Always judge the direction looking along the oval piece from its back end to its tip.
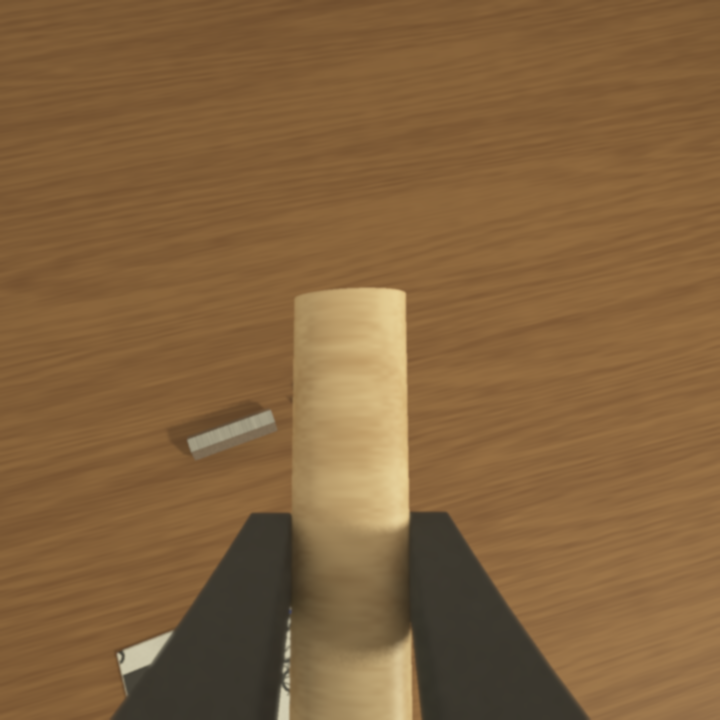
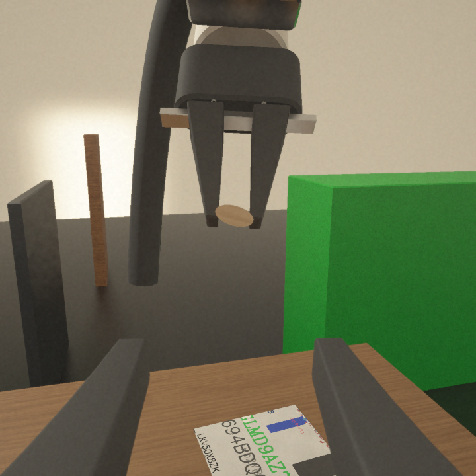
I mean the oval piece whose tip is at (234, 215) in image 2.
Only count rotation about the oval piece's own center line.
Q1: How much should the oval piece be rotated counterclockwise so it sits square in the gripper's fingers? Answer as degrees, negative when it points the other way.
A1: -14.0
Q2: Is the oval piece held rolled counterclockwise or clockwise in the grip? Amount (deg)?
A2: 14.0° counterclockwise
